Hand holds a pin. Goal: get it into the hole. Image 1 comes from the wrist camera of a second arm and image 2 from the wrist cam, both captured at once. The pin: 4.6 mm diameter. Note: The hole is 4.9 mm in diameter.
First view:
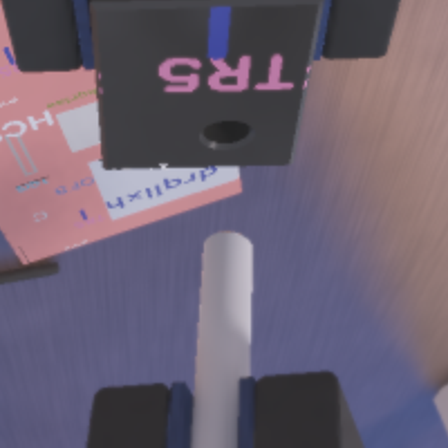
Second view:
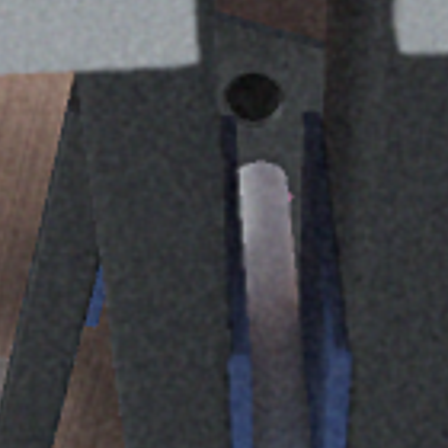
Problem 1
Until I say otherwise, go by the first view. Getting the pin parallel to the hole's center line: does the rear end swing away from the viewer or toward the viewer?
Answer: Away

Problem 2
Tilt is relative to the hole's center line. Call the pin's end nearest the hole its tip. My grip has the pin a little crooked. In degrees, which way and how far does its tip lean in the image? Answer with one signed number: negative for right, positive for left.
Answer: -6°

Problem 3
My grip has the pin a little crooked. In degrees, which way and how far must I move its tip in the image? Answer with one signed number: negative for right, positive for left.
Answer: 6°

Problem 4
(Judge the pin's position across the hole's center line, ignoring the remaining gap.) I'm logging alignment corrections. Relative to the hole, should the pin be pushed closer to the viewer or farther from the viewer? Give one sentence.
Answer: It should be pushed farther from the viewer.

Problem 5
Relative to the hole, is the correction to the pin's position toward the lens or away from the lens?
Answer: Away from the lens
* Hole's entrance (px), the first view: [226, 135]
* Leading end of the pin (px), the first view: [228, 242]
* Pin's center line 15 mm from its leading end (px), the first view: [221, 392]
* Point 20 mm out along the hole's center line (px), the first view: [245, 328]
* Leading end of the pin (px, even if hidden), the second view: [259, 177]
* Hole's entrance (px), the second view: [253, 99]
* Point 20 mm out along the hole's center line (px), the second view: [249, 219]
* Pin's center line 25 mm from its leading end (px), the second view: [277, 410]
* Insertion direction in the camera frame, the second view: [0.05, -0.61, 0.79]
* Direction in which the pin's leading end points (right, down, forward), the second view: [-0.03, -0.77, 0.64]
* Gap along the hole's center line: 12.0 mm
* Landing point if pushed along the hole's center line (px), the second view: [260, 108]
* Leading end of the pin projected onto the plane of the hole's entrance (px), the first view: [218, 132]

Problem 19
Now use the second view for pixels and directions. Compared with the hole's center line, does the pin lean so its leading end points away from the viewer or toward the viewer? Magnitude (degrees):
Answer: Toward, 12°

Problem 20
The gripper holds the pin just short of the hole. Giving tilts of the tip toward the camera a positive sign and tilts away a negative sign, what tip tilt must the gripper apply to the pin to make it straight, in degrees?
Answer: -12°
